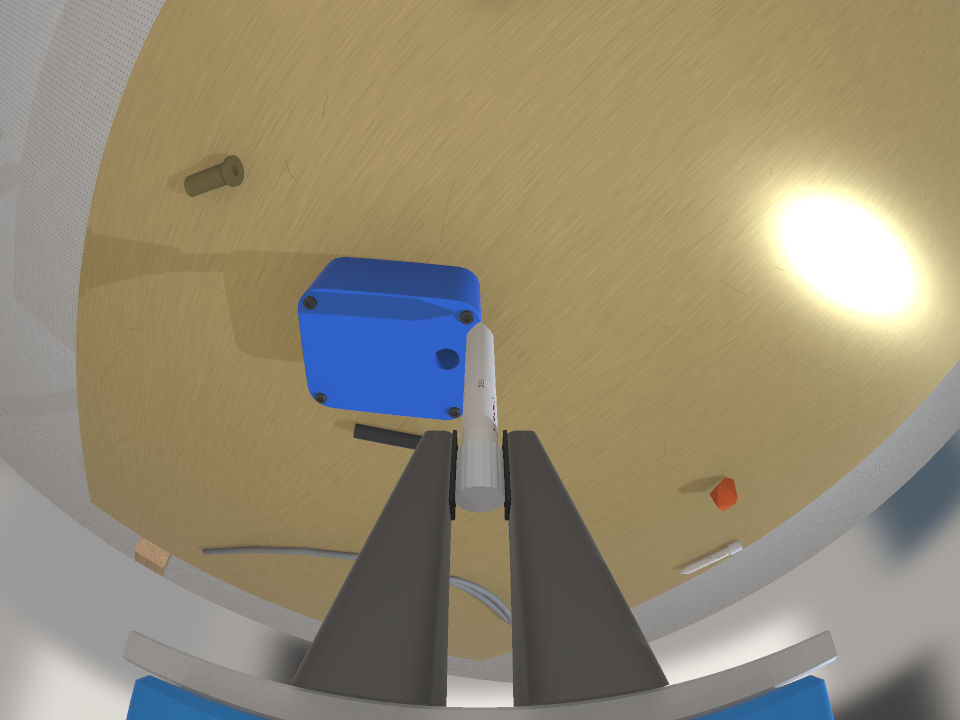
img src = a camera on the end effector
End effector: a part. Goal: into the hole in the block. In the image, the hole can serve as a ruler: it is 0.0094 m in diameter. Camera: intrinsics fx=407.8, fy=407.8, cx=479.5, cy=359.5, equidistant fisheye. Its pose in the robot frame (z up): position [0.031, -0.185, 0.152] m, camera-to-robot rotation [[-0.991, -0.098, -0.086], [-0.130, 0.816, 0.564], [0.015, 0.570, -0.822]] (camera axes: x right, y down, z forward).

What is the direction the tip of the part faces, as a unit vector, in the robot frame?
[-0.01, -0.05, -1.00]

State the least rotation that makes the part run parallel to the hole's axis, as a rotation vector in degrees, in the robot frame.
[3, 0, 0]

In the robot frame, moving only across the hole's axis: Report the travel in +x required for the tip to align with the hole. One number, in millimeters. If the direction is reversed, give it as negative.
9.6

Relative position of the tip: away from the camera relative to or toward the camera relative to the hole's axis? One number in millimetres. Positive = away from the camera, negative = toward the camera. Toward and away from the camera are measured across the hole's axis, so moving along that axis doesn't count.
-18.4

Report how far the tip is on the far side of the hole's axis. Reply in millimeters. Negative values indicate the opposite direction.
-18.4

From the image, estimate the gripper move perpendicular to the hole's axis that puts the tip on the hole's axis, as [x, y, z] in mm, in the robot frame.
[9.6, 19.2, 0.0]

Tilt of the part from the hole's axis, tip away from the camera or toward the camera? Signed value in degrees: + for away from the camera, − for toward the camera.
-3

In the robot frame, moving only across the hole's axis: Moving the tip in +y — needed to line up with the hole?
yes

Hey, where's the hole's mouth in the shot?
[446, 359]

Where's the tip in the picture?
[479, 324]

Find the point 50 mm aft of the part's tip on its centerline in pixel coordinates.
[479, 442]

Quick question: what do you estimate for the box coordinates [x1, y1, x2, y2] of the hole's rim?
[433, 348, 459, 369]

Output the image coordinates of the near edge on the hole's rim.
[446, 348]

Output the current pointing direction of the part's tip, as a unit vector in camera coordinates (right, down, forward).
[0.00, -0.61, 0.79]

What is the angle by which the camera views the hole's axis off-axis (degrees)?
35 deg

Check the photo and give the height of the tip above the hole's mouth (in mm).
6.1 mm
